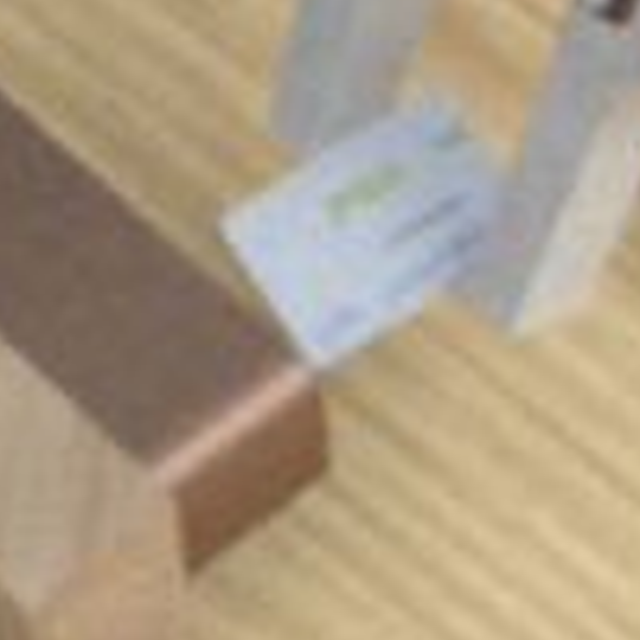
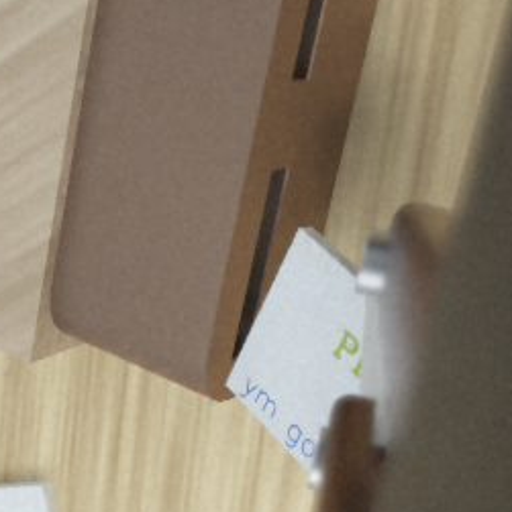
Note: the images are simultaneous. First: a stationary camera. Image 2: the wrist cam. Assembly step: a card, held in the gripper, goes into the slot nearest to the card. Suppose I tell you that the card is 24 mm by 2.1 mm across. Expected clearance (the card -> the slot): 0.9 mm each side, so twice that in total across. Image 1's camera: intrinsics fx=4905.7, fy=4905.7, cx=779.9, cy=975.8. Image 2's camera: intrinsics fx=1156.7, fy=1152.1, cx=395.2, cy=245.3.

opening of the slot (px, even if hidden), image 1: [223, 327]
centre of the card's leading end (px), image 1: [264, 297]
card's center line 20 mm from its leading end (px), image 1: [405, 208]
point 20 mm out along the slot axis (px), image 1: [347, 237]
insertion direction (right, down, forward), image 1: [-0.72, 0.60, -0.36]
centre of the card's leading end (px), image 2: [266, 306]
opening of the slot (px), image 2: [260, 266]
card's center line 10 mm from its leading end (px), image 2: [317, 357]
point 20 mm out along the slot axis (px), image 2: [399, 321]
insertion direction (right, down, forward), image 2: [-0.88, -0.33, 0.34]
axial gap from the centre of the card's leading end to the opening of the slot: 4.5 mm
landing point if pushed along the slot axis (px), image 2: [235, 294]
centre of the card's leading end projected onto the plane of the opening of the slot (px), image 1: [236, 317]
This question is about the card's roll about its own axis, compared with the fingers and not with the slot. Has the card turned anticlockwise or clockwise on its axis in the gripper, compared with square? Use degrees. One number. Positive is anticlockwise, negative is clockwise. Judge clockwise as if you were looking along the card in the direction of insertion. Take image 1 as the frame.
-2
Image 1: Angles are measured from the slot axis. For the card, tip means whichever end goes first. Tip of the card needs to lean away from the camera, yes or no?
No
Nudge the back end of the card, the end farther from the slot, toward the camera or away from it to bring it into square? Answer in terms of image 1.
Away from it
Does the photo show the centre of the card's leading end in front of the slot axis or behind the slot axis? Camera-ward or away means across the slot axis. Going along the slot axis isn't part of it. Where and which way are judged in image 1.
in front
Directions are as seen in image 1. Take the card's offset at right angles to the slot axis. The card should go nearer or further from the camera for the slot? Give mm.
Further, 5.5 mm.
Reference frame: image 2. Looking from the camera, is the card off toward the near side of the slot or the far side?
Near side
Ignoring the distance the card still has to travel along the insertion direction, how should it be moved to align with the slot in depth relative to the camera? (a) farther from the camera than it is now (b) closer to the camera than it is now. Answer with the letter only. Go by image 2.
a
